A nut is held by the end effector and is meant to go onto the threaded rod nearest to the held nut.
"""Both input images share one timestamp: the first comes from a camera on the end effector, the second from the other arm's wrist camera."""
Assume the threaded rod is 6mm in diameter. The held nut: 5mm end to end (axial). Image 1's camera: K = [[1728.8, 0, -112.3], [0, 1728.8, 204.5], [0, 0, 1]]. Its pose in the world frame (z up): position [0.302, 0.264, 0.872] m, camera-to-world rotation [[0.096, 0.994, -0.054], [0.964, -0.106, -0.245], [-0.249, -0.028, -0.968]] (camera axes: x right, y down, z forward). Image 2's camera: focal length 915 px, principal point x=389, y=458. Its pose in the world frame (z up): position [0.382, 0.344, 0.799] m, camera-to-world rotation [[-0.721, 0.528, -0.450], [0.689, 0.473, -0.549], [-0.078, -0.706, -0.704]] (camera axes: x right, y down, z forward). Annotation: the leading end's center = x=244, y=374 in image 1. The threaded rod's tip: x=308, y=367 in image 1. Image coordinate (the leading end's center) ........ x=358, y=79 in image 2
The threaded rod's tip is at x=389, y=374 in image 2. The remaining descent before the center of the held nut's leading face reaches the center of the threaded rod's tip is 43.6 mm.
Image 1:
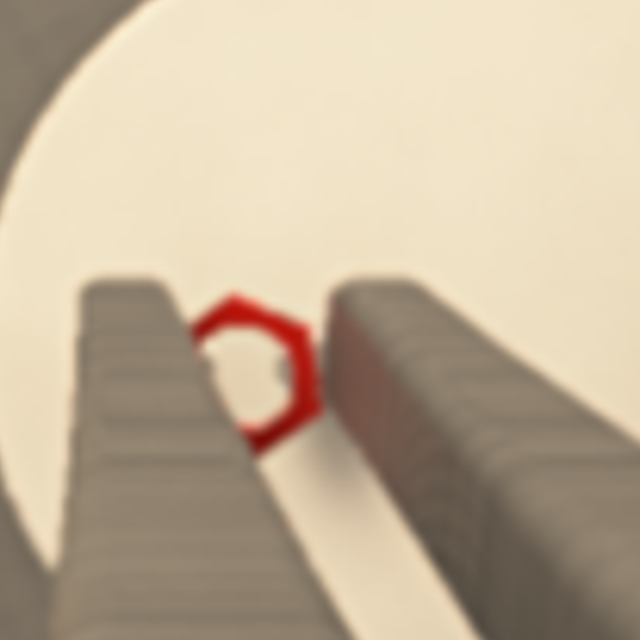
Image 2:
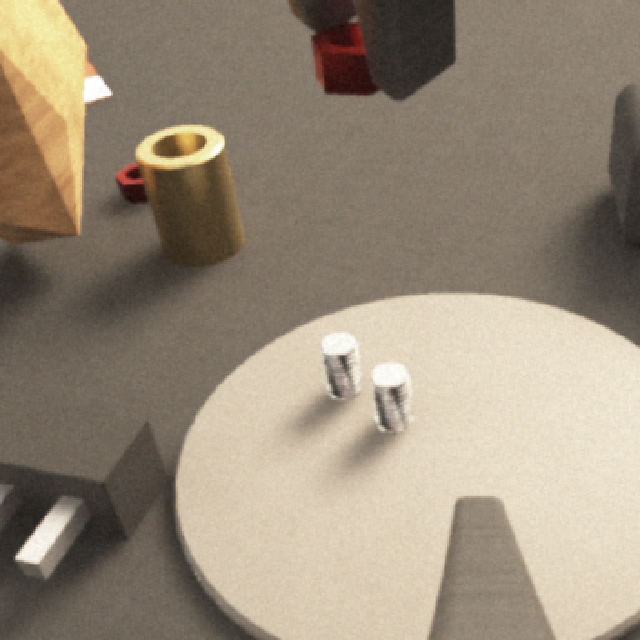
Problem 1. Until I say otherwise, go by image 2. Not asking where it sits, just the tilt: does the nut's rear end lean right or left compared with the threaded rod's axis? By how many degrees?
0 degrees

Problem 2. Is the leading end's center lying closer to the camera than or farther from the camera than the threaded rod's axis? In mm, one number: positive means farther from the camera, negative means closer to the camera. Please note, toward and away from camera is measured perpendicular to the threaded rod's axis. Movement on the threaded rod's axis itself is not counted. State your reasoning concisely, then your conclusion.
Leading end at x=358, y=79, threaded rod at x=389, y=374
Gap along the axis ≈ 43.6 mm
Pushed straight on, it lands at x=386, y=357
Its miss has a component of 16.9 px farther from the camera
Scale that way ≈ 4.09 px/mm
Offset = 16.9 / 4.09 = 4.1 mm
Answer: +4.1

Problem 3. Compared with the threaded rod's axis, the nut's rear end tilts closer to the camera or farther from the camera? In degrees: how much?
0 degrees
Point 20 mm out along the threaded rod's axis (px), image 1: x=304, y=382
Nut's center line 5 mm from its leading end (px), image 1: x=241, y=378
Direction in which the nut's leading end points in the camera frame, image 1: [0.25, 0.04, 0.97]
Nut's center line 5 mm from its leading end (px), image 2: x=354, y=37
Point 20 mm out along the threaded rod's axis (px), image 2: x=378, y=262
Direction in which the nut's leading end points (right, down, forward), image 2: [0.07, 0.71, 0.70]
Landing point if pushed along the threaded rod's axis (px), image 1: x=268, y=342
